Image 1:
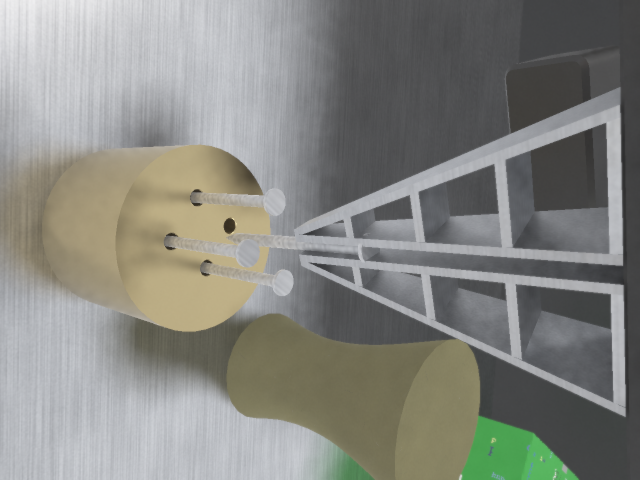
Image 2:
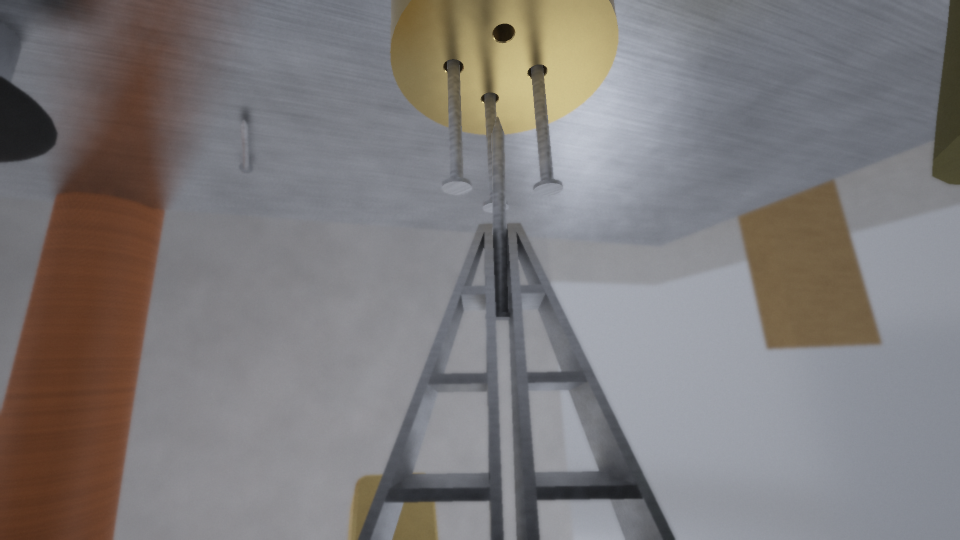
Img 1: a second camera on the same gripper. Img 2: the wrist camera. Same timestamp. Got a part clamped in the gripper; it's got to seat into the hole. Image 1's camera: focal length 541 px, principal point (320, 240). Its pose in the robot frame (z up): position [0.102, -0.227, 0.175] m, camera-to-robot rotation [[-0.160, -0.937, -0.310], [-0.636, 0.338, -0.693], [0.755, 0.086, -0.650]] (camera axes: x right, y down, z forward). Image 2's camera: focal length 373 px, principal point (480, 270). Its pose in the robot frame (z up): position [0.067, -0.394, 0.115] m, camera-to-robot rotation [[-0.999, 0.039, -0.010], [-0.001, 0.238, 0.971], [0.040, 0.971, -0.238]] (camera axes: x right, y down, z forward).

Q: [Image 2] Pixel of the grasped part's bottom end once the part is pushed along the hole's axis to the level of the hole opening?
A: (495, 73)
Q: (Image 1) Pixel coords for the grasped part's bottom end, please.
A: (226, 237)
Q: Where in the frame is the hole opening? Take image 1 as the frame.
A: (230, 225)
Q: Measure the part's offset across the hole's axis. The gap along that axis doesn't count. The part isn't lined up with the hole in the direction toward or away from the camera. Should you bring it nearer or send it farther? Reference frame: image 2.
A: Nearer
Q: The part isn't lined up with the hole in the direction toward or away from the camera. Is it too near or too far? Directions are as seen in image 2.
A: Too far
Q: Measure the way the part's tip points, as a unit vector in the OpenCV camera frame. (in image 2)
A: [0.00, -0.97, 0.24]
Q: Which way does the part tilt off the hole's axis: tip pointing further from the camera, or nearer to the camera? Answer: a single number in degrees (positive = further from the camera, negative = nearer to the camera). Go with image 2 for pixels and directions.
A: 0
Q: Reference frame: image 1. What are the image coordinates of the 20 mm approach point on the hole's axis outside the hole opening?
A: (275, 230)
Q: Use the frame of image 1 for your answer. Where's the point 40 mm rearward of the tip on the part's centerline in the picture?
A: (338, 246)
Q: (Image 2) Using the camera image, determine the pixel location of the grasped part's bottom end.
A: (497, 117)
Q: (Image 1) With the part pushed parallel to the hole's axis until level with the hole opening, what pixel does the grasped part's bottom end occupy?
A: (198, 234)
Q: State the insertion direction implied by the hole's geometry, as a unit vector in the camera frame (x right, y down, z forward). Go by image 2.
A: [-0.04, -0.97, 0.24]
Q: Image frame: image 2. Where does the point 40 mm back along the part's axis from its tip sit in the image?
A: (500, 276)
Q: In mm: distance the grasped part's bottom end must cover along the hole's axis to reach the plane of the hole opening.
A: 12.7 mm
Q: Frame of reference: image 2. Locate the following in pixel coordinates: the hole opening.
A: (503, 33)
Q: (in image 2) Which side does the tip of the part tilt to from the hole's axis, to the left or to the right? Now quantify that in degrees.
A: right, 2°
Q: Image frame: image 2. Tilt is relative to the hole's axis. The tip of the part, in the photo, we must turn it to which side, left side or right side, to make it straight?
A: left
